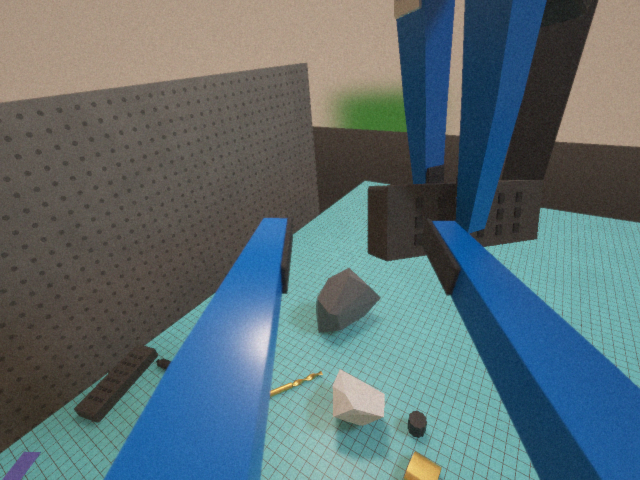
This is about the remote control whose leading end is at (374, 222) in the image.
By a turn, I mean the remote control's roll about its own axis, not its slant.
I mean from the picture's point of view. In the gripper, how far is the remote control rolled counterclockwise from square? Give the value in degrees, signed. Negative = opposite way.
10.3
